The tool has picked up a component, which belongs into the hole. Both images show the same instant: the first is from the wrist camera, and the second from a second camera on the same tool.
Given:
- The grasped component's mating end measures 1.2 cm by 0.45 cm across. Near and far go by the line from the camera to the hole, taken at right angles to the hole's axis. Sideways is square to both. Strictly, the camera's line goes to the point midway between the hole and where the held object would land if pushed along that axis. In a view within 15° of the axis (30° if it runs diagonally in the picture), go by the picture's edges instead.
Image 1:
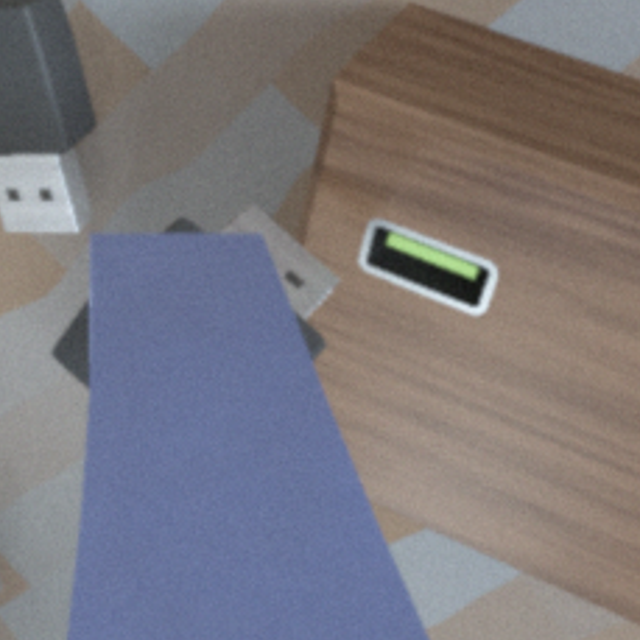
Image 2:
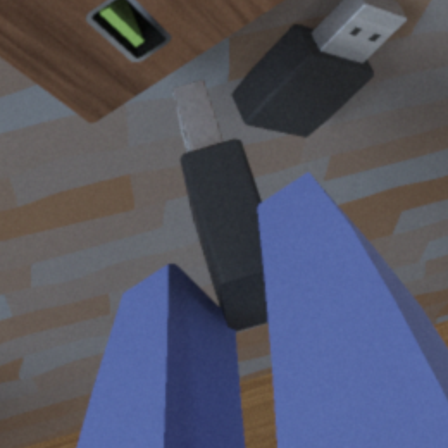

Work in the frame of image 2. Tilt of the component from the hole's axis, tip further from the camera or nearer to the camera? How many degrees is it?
2° nearer

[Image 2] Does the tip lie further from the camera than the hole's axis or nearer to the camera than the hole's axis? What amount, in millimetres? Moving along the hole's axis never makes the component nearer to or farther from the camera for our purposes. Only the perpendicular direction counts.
12 mm further

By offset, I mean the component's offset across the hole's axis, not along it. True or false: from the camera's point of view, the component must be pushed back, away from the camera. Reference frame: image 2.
False

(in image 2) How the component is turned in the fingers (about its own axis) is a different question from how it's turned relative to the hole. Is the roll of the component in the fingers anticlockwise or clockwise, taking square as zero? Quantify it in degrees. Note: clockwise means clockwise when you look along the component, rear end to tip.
28° clockwise

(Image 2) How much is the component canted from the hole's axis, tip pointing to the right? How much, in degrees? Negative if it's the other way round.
+5

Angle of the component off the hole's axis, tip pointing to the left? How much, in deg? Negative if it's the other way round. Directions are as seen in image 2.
-5

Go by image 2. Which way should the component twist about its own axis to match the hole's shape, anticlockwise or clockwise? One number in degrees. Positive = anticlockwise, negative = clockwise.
+22
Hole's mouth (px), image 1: (426, 266)
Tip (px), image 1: (284, 254)
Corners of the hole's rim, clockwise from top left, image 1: (375, 223), (492, 269), (478, 309), (364, 264)
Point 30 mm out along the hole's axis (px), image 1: (308, 424)
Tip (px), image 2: (191, 106)
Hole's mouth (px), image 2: (130, 28)
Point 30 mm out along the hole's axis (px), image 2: (205, 210)
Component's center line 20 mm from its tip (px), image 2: (230, 228)
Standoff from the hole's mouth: 7 mm
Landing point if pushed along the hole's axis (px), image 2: (175, 68)
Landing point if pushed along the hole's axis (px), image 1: (312, 223)

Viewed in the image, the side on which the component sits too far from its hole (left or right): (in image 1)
Left

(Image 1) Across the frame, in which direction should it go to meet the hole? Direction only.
right
